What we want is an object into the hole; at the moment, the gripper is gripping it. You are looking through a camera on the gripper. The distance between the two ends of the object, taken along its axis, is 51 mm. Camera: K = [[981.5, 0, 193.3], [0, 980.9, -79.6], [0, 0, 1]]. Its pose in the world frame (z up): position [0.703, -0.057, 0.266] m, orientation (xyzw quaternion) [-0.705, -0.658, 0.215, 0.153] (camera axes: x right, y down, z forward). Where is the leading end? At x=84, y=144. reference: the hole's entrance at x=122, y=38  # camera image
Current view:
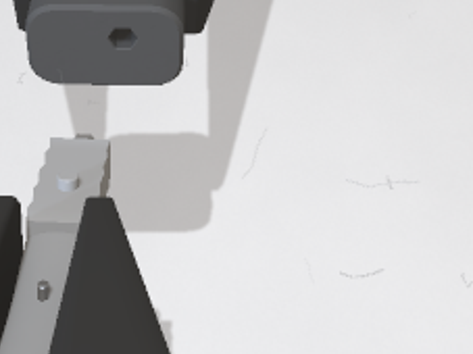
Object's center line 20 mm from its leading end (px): x=62, y=232
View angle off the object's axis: 29 deg
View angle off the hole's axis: 40 deg
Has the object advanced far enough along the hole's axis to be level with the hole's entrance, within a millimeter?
No
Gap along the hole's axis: 21.2 mm
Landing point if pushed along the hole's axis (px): x=99, y=39
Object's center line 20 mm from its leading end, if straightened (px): x=66, y=274
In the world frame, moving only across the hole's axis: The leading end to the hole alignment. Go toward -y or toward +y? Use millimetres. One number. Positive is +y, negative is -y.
3.5
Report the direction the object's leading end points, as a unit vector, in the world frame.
[-0.72, -0.03, -0.70]
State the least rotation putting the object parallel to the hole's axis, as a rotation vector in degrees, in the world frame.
[1, 17, -1]
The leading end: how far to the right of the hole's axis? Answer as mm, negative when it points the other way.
-3.5
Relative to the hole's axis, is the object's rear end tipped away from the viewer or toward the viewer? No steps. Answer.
Toward
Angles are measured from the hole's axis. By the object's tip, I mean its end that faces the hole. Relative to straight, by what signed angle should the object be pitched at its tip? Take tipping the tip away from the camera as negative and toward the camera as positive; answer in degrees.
+17°
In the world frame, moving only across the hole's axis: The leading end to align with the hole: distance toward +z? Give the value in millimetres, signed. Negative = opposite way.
-0.2
